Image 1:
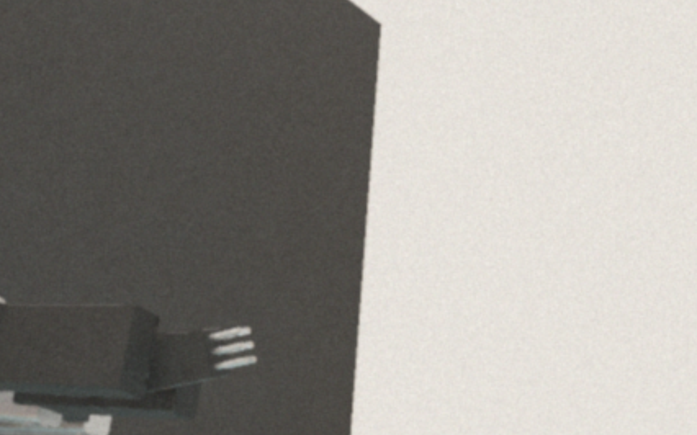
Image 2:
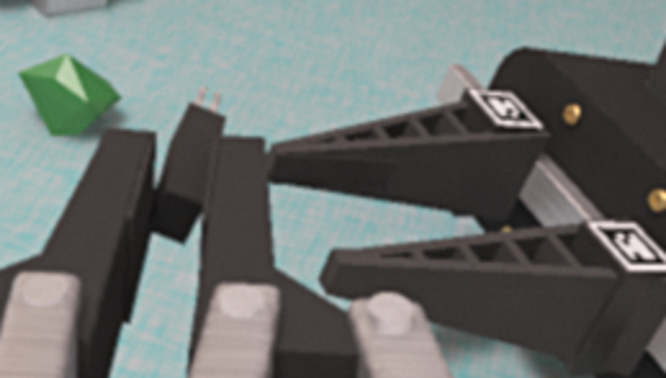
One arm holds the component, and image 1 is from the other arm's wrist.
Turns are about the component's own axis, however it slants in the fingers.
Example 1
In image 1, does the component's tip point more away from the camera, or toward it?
toward
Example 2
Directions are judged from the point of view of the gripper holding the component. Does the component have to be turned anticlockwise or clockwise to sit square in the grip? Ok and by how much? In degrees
anticlockwise, 21 deg
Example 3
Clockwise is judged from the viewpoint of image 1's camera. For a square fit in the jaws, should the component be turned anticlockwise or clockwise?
clockwise
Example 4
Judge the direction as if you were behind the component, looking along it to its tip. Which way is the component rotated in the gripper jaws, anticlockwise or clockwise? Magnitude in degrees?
clockwise, 21 deg
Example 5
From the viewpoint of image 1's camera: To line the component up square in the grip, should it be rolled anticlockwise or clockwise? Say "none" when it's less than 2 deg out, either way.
clockwise
